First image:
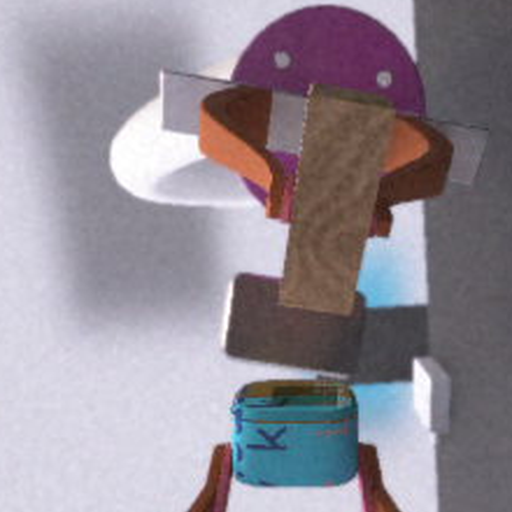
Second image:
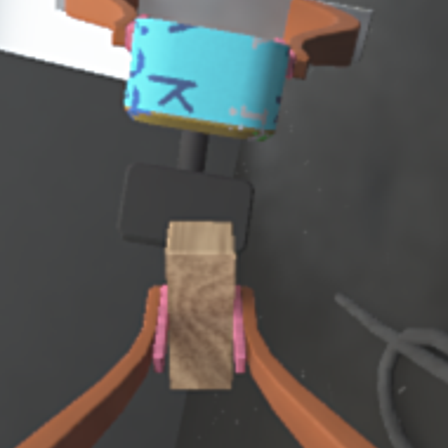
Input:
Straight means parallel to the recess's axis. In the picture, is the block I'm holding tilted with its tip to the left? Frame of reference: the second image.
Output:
Yes

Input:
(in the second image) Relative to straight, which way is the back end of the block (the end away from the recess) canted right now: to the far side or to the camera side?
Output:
Far side

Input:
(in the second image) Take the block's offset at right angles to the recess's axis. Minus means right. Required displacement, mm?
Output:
1.6 mm

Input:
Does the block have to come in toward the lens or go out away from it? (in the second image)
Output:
in
